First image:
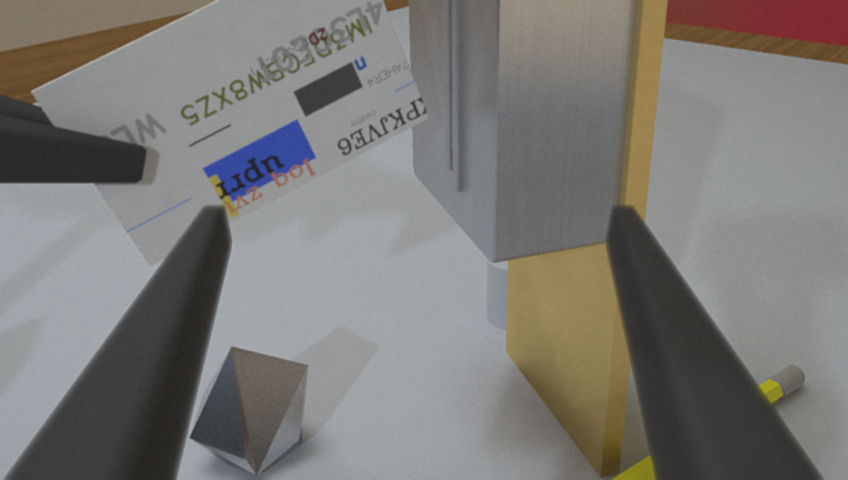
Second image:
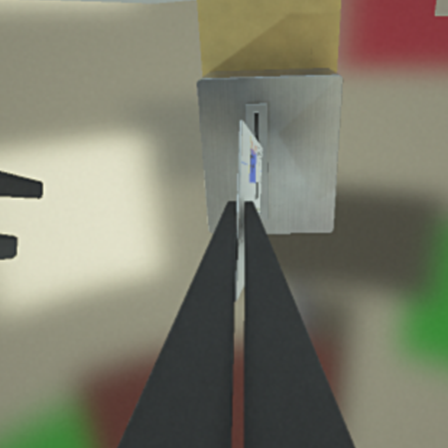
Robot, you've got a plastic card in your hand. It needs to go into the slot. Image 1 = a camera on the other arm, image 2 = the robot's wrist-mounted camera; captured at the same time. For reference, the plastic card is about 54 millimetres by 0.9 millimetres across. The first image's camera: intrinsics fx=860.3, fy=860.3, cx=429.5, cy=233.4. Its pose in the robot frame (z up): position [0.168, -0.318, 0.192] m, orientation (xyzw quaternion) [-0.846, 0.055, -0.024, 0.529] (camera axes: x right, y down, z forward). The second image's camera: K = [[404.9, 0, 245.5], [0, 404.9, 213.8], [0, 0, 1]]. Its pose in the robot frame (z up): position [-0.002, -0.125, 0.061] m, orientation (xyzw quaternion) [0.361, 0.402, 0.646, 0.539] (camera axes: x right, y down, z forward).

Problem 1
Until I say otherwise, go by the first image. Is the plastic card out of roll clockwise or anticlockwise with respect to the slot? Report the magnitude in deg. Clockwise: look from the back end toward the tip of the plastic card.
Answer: 2 degrees clockwise
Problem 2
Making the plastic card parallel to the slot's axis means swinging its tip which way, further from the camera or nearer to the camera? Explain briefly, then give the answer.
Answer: If it were straight, the plastic card would be seen about 74° from end-on
It's seen about 77° from end-on
Its back end leans 77 - 74 = 3° further from the camera, so its tip points nearer to the camera
=> further
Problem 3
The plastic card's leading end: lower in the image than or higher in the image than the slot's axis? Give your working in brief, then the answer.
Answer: Tip at x=395, y=31, slot at x=449, y=78
Gap along the axis ≈ 14.9 mm
Pushed straight in, it lands at x=448, y=26
Its miss has a component of 52.4 px toward the top of the picture
Scale that way ≈ 3.76 px/mm
Offset = 52.4 / 3.76 = 13.9 mm
=> higher
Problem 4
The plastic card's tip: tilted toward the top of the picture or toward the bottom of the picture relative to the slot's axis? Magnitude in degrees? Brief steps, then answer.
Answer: Tip at x=395, y=31
50 mm back along its center line: x=224, y=118
If it were straight, that would be at x=201, y=49
The difference has a component of 71.3 px toward the bottom of the picture
At about 4.06 px/mm, that's 71.3 / 4.06 = 17.6 mm
Its back end leans asin(17.6 / 50) = 21° that way, so its tip points toward the top of the picture
=> 21 degrees up
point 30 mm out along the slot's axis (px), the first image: x=343, y=90
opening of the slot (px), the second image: x=257, y=165
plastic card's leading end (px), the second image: x=259, y=201
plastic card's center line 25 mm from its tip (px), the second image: x=255, y=203
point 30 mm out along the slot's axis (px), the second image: x=255, y=185
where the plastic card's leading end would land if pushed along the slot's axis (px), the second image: x=259, y=190
